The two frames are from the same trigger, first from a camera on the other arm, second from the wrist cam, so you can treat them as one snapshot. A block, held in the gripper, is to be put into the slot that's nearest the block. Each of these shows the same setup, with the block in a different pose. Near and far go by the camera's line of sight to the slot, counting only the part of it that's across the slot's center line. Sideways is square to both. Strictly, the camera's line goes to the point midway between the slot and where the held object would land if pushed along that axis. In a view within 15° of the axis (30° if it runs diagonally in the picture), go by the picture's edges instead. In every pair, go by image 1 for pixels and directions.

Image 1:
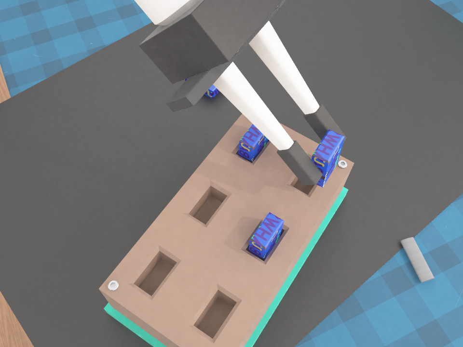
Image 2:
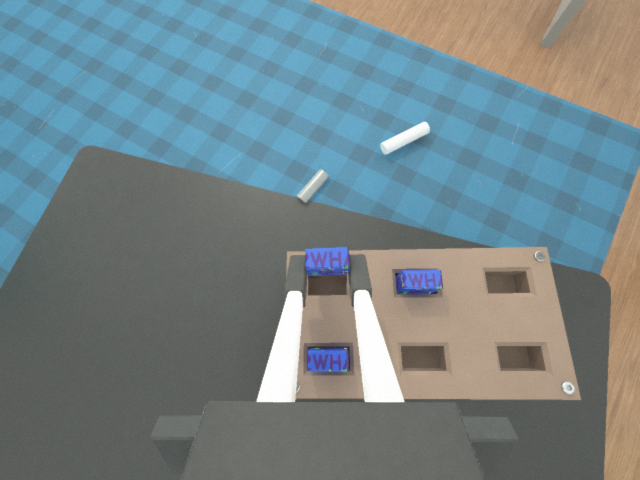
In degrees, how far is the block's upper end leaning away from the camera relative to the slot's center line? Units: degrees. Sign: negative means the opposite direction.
0.0
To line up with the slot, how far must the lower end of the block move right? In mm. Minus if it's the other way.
-7.3
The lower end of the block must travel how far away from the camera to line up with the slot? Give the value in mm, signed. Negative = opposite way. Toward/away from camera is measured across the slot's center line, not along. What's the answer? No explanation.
+2.1
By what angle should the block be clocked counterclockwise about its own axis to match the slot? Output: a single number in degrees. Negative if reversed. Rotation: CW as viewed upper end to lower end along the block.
-1.5
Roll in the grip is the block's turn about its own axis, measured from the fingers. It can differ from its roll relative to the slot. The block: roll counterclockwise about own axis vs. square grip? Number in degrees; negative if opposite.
+1.5
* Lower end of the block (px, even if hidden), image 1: (322, 171)
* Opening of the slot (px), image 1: (308, 174)

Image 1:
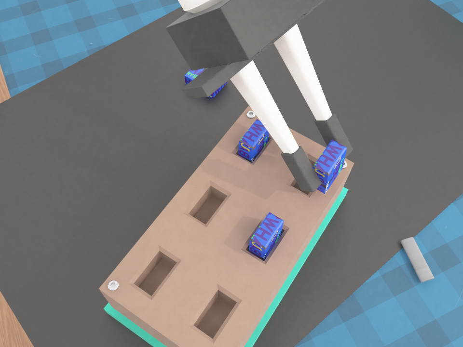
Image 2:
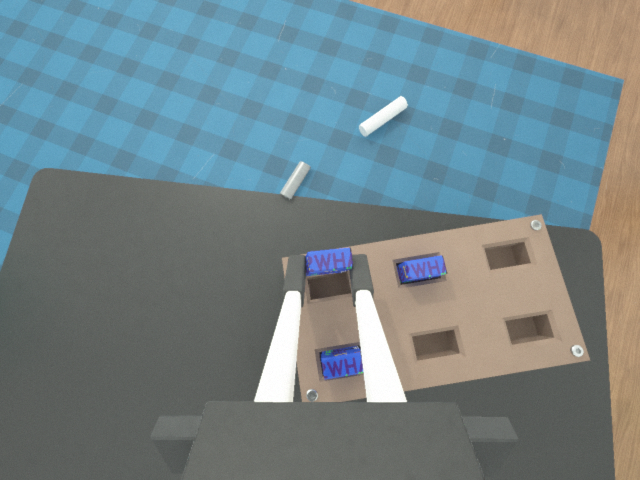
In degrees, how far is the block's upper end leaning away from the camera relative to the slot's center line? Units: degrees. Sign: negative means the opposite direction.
-6.7
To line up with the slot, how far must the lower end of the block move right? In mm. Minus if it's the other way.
-10.5
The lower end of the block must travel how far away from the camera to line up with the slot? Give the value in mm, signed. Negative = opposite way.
+1.0
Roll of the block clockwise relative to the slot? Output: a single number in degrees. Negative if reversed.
+2.3
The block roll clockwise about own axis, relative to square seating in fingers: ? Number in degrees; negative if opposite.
-6.3
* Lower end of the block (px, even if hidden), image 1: (326, 177)
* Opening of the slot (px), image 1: (308, 174)

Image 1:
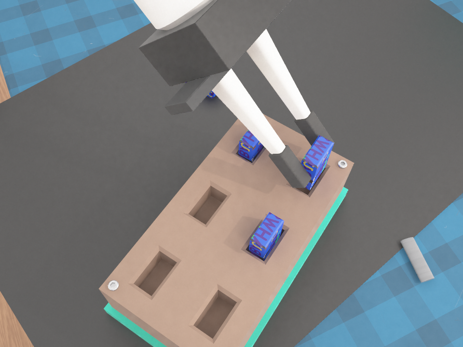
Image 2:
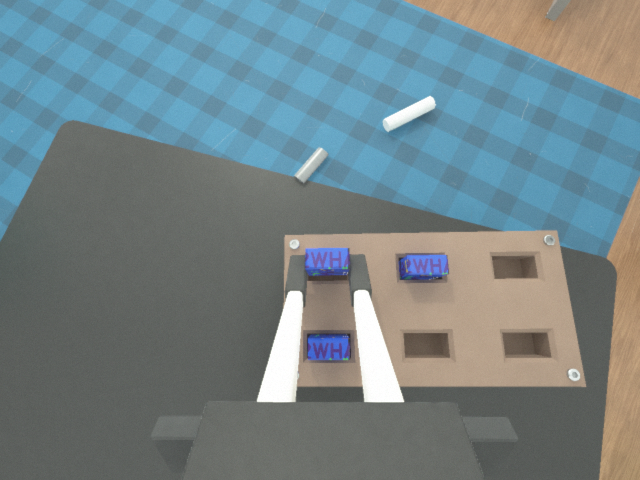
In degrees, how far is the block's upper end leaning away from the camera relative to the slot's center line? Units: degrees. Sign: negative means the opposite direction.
-0.1
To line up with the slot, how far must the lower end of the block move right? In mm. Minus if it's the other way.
-1.2
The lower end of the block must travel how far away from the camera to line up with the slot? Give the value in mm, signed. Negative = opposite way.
+0.4
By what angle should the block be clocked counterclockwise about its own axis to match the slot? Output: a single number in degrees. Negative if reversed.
0.0
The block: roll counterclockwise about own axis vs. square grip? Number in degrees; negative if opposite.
0.0
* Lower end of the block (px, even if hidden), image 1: (310, 175)
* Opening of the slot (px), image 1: (308, 174)
